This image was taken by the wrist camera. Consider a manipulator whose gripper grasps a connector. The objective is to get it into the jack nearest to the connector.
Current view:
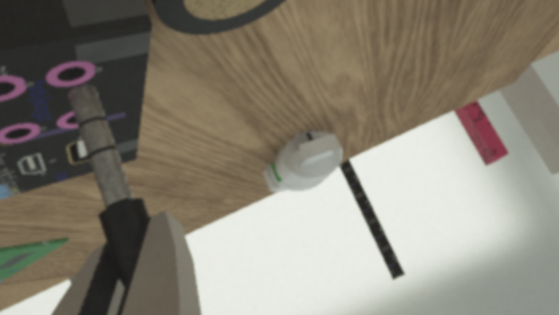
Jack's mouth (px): [71, 74]
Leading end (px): [80, 88]
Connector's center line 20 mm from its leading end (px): [107, 165]
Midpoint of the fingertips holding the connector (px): [136, 234]
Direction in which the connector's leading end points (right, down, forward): [-0.40, -0.87, 0.27]
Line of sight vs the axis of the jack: 61 degrees
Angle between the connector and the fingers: 45 degrees
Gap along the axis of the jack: 4.9 mm
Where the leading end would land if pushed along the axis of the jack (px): [75, 71]
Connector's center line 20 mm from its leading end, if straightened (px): [104, 165]
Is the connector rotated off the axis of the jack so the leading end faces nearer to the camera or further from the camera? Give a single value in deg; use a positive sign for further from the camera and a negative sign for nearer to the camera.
-2
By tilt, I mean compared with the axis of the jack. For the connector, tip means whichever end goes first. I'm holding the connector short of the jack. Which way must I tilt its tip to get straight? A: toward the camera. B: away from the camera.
B
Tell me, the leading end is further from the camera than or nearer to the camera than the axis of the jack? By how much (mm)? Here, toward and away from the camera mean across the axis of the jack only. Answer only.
Nearer, 0.8 mm
